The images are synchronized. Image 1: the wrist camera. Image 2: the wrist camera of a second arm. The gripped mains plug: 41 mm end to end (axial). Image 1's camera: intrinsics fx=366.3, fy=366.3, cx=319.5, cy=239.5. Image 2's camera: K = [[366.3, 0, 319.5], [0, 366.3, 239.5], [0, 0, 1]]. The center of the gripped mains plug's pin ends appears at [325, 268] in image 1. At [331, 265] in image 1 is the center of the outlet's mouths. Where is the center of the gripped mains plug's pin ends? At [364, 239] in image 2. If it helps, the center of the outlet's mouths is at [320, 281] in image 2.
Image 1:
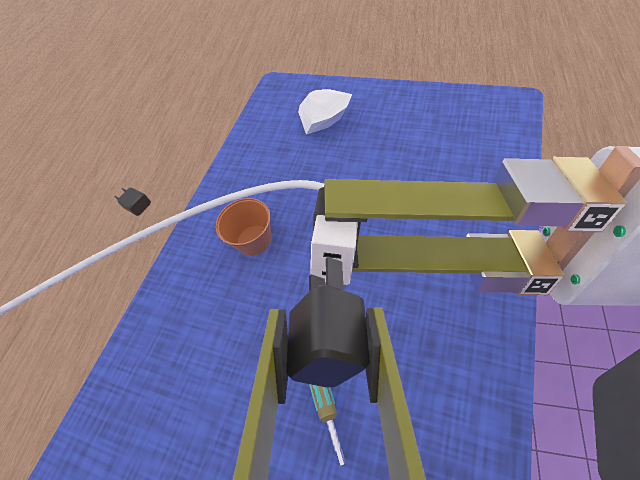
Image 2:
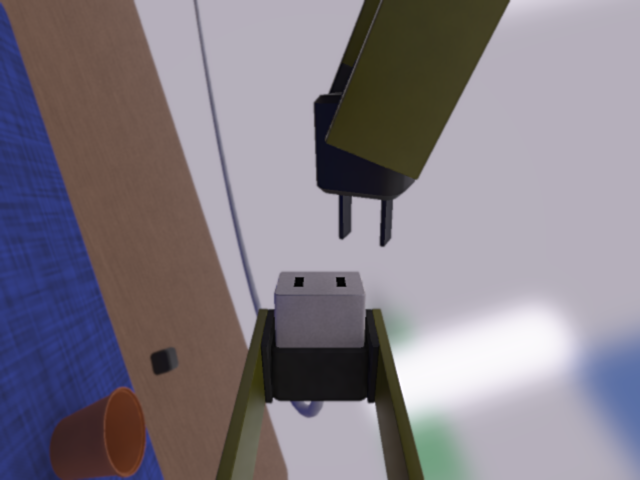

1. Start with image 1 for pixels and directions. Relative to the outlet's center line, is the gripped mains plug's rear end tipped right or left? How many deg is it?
Right, 8°
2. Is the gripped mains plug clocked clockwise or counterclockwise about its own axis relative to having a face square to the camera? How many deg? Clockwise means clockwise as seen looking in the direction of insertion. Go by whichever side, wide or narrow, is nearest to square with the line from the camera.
Clockwise, 31°
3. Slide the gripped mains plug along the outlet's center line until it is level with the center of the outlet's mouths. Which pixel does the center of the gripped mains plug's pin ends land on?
[329, 243]
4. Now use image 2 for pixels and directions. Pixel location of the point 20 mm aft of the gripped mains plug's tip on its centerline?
[366, 173]
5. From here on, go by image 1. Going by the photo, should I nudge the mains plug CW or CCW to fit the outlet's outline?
Nudge it 28° CCW.
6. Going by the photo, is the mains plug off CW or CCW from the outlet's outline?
It's off 28° CW.
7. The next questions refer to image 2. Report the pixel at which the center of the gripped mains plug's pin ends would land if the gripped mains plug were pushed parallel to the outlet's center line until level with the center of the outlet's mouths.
[363, 279]
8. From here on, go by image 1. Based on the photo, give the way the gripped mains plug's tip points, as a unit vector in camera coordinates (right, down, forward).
[0.00, -0.75, 0.66]
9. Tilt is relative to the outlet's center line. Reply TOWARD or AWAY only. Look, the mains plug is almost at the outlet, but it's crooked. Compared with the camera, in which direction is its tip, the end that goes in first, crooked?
TOWARD
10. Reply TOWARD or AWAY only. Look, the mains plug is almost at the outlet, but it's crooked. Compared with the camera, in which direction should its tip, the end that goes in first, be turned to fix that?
AWAY
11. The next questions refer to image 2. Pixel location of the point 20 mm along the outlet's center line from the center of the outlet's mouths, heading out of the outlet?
[320, 217]
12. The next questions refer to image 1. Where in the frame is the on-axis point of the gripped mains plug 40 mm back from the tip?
[326, 371]
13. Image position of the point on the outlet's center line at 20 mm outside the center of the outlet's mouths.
[326, 303]
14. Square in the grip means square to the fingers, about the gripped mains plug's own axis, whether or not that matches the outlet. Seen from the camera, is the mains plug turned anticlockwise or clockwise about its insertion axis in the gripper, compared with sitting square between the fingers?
Clockwise
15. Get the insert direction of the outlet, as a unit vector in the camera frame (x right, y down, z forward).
[0.13, -0.72, 0.68]
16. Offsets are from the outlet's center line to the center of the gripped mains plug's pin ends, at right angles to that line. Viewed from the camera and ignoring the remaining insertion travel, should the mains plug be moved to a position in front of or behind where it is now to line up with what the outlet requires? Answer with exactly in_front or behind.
behind
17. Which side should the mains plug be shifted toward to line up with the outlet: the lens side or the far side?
the far side
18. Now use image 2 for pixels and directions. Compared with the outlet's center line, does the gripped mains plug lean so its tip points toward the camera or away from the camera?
Away
